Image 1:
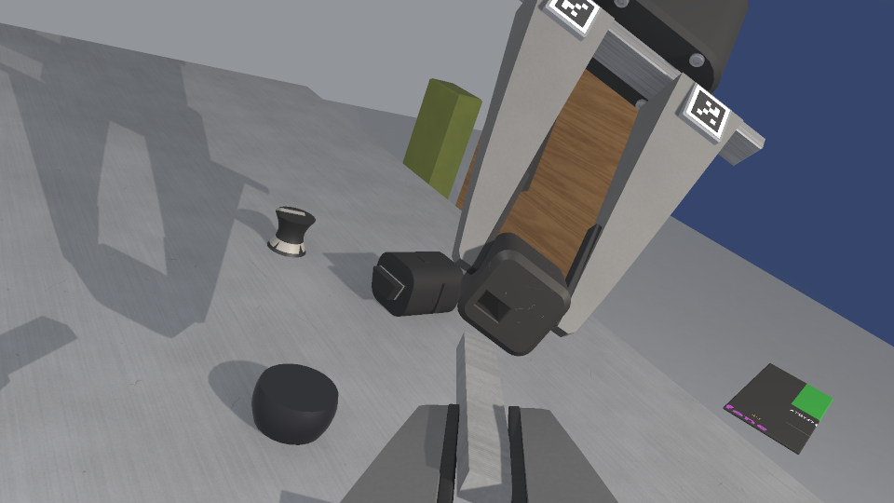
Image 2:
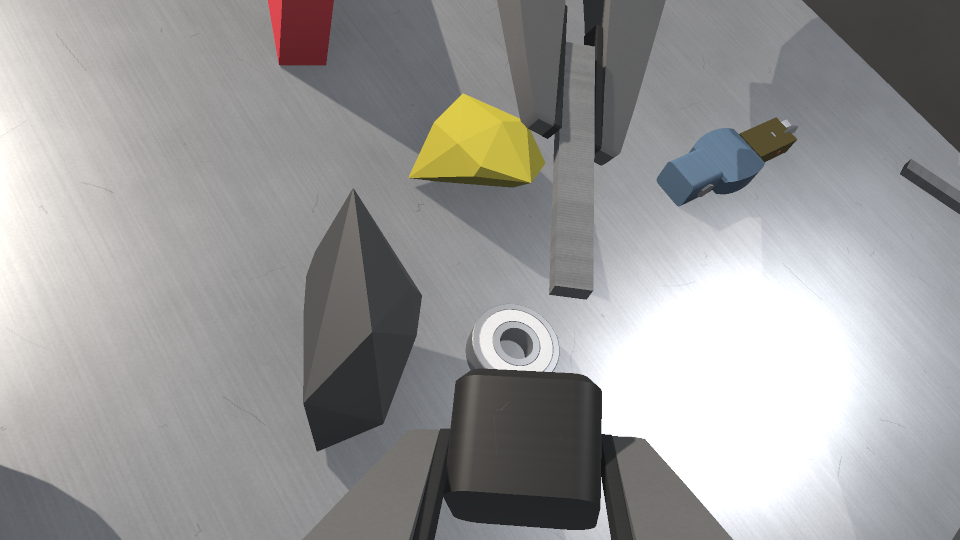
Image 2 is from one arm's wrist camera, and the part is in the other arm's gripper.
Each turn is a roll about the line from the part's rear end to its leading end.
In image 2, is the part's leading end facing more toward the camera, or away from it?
Toward
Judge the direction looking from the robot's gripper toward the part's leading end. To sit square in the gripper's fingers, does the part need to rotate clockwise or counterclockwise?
Counterclockwise
